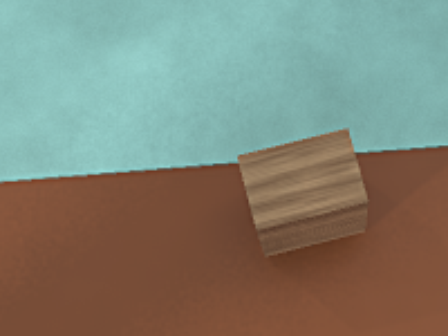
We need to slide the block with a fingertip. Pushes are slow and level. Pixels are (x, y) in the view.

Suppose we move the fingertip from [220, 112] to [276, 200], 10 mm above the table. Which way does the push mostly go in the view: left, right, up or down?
down

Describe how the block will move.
It slides, and turns counterclockwise by about 65° (seen from above).
